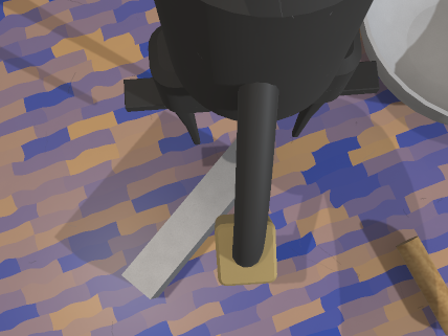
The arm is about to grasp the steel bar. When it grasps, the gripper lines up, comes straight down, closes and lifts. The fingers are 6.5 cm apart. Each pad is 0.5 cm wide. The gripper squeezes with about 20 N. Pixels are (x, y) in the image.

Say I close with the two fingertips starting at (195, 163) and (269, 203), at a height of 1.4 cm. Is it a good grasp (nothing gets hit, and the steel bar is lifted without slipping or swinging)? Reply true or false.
false
